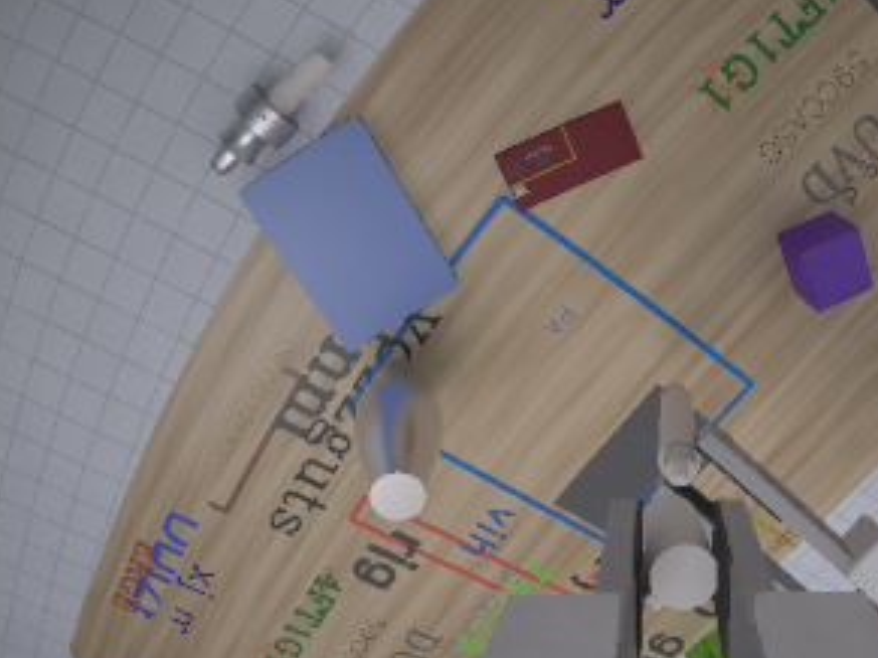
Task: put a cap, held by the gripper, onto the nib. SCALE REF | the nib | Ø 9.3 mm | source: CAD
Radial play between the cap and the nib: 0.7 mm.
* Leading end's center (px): x=669, y=522
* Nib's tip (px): x=680, y=480

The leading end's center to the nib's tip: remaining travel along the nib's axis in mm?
Unclear from nearly end-on: about 8 to 30 mm. A look from the side would help.
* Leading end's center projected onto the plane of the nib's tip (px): x=668, y=494

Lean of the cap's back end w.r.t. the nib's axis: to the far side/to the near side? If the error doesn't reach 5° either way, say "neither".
neither

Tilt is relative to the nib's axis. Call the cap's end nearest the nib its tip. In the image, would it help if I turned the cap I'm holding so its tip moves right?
Yes

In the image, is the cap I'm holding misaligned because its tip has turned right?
No

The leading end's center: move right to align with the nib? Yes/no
Yes

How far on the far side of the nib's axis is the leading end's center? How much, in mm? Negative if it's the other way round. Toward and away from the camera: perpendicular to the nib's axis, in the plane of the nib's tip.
+3.9
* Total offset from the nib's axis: 5.1 mm
